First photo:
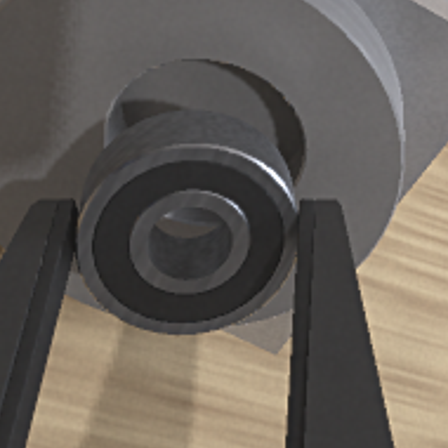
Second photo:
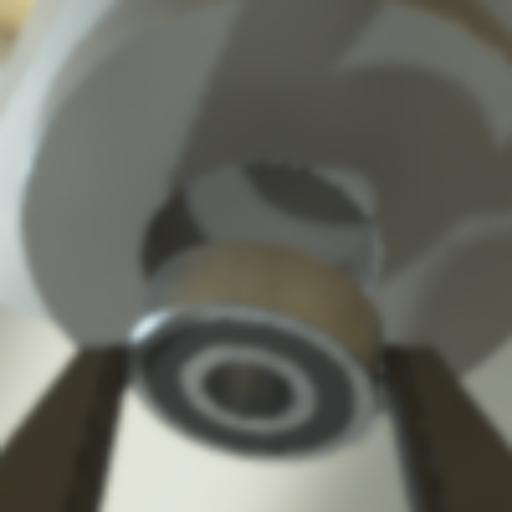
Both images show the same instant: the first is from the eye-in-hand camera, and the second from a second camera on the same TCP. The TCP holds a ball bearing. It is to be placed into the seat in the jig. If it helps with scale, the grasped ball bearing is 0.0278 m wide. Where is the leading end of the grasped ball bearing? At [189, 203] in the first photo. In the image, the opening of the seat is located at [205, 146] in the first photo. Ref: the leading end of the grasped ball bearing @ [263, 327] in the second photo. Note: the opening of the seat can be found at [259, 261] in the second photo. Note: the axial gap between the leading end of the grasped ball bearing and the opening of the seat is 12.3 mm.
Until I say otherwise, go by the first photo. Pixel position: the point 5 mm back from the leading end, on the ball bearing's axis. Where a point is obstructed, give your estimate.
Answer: [189, 224]

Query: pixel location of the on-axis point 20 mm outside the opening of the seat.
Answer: [178, 241]

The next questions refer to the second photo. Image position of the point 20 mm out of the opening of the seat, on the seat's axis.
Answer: [264, 378]

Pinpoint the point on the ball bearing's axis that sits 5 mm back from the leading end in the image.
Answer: [255, 361]

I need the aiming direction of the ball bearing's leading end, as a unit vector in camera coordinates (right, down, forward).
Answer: [0.18, -0.74, 0.65]

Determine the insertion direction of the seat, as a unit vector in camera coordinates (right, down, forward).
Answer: [-0.02, -0.67, 0.75]

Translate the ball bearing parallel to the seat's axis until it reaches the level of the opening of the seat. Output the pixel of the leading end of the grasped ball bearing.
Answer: [260, 259]

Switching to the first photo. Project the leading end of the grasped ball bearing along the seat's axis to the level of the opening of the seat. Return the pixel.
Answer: [204, 148]

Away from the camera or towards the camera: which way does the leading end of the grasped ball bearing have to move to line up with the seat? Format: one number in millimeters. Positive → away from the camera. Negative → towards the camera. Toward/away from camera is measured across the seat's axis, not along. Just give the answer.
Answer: -0.4

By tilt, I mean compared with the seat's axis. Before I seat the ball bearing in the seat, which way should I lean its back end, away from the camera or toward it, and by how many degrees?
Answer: Away from the camera, by 10 degrees.

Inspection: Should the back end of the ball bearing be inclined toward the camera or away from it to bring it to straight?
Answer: The back end should be inclined 10° away from the camera.

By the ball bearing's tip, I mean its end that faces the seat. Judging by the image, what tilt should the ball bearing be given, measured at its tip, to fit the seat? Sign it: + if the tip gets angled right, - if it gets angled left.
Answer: 9°

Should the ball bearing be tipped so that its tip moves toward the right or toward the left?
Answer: Its tip should move toward the right.

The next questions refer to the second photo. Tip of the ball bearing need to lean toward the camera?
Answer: No

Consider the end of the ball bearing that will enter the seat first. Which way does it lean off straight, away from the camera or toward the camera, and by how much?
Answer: Toward the camera, 6°
